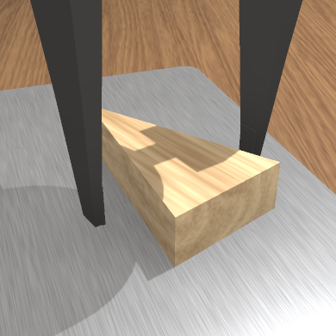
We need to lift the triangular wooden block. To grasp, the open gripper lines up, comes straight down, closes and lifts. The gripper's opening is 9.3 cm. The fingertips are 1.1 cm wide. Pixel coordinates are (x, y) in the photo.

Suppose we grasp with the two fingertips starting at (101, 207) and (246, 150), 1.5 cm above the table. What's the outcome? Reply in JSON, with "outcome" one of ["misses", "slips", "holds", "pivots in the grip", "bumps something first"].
{"outcome": "holds"}
